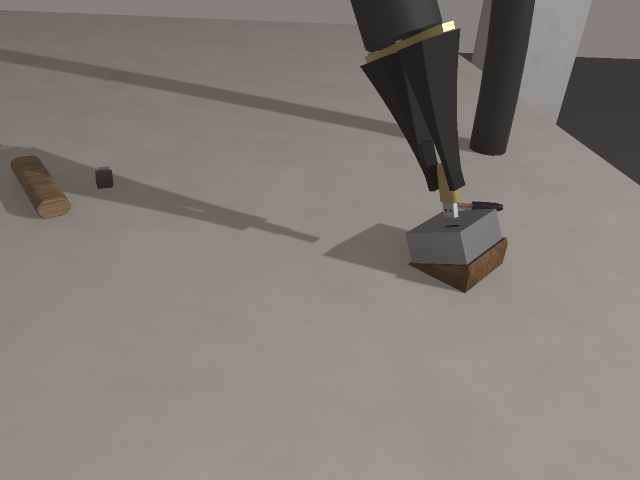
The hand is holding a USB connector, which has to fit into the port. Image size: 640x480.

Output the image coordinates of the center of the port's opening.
[451, 226]
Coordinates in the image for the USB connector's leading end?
[451, 216]
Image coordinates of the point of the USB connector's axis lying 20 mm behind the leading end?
[448, 192]
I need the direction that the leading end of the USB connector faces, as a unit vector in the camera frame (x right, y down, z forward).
[0.15, 0.96, 0.22]
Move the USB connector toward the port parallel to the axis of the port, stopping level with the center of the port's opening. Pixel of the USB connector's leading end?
[453, 226]
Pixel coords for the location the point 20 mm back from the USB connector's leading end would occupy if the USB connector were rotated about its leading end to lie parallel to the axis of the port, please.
[445, 192]
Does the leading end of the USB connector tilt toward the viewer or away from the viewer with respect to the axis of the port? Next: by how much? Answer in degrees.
Toward, 2°
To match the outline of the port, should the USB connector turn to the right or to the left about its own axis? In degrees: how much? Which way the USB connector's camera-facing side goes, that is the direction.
Unclear from this view: probably between 6° left and 24° right. I'd look again from closer, or from another side.
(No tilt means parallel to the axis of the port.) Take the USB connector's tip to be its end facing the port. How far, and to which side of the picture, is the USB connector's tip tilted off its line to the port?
6° to the left
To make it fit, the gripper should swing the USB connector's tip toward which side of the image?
Right
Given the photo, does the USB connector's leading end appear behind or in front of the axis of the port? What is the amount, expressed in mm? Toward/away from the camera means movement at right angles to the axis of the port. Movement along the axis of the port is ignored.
Can't tell exactly from this view: probably between 12.0 mm in front and 1.0 mm behind. A closer look or another angle would help.
